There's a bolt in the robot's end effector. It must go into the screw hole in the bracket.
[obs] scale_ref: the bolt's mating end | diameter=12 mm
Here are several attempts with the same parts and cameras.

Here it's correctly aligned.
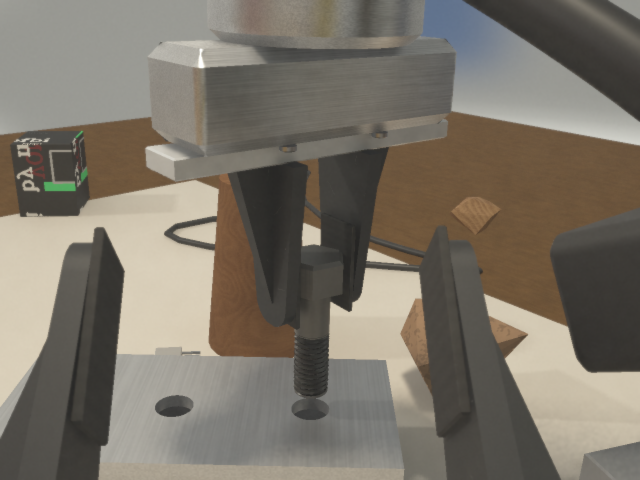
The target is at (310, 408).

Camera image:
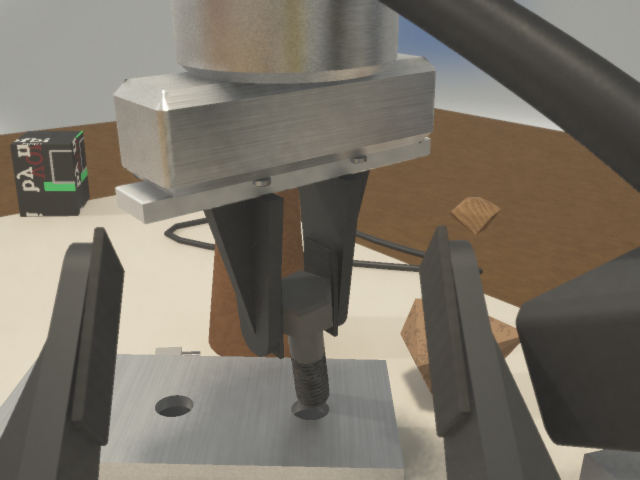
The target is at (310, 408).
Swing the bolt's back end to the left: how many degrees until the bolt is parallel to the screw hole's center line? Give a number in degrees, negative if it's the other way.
-6
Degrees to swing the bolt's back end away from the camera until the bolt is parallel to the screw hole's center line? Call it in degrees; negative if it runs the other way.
18
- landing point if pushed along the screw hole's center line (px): (312, 401)
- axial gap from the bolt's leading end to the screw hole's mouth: 2.7 mm

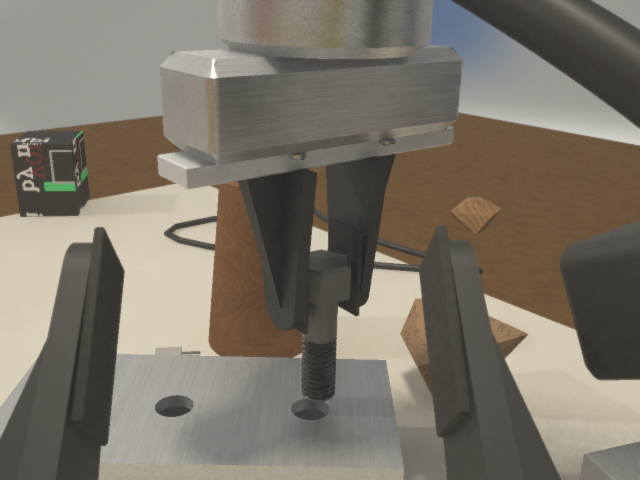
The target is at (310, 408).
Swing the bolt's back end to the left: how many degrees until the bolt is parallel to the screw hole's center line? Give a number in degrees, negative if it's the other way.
0
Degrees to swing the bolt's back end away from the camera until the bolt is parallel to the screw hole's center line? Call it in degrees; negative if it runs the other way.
0
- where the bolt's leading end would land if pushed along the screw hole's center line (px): (317, 405)
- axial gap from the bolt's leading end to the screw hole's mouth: 5.2 mm

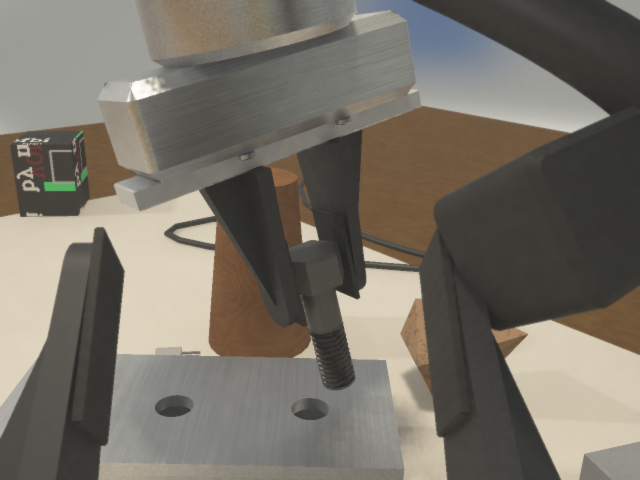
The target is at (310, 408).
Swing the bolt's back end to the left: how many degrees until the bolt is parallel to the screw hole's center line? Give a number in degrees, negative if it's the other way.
-14
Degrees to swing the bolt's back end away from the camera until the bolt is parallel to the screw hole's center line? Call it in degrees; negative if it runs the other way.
1
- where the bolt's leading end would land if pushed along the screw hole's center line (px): (338, 404)
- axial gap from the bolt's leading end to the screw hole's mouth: 9.3 mm

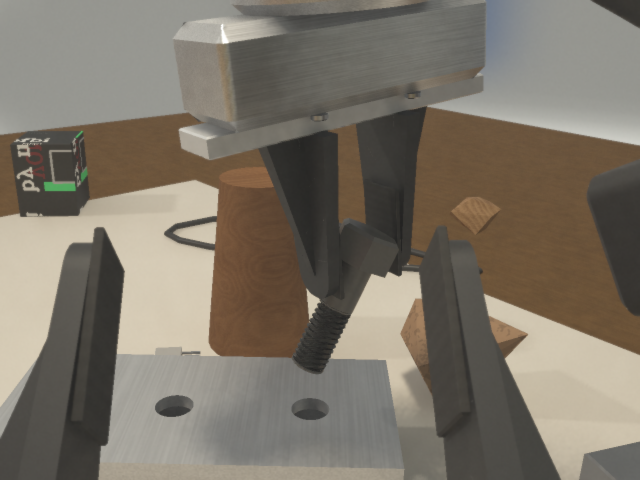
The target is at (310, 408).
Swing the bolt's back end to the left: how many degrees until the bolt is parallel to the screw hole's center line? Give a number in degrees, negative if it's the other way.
23
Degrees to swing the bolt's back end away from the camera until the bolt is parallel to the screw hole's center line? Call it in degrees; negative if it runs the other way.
-8
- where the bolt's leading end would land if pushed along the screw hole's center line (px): (306, 415)
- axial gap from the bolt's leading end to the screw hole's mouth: 19.8 mm

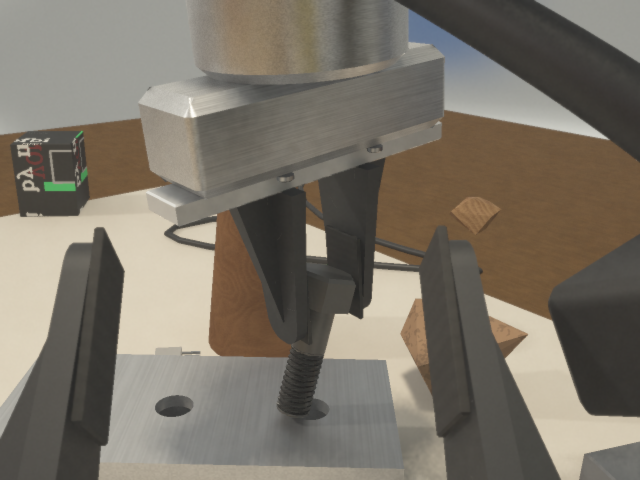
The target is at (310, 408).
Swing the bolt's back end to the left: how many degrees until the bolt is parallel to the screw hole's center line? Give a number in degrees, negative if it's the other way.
13
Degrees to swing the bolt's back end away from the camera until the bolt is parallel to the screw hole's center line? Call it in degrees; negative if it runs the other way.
-9
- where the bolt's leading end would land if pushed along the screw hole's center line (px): (292, 416)
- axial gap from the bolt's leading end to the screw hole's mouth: 2.4 mm

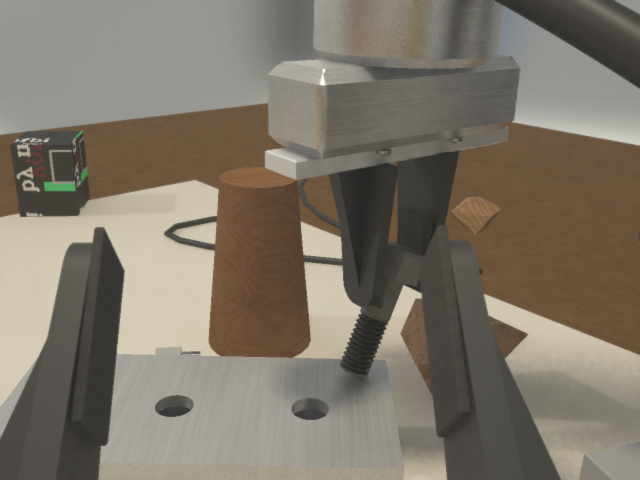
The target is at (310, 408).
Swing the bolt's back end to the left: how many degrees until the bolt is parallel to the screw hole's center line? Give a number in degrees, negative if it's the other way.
18
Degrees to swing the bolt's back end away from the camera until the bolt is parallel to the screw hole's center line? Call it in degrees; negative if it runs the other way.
-14
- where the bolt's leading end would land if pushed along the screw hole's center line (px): (353, 375)
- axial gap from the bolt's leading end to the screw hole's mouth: 2.3 mm

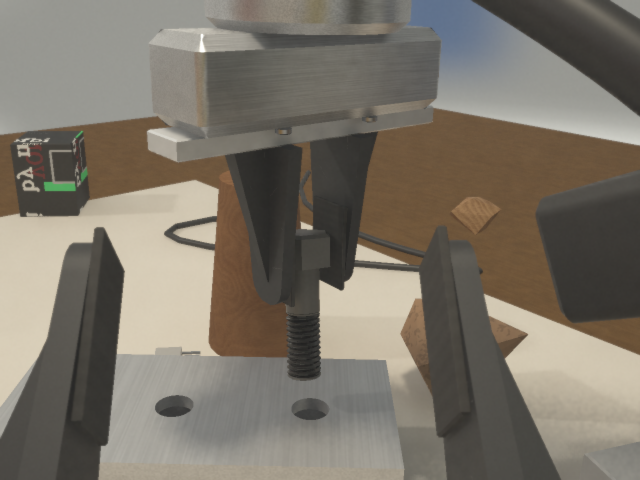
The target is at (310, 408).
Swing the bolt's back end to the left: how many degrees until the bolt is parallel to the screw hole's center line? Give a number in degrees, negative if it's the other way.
-2
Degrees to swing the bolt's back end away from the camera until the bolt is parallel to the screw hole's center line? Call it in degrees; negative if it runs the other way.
-13
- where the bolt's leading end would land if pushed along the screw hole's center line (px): (303, 403)
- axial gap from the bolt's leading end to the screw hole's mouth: 11.3 mm
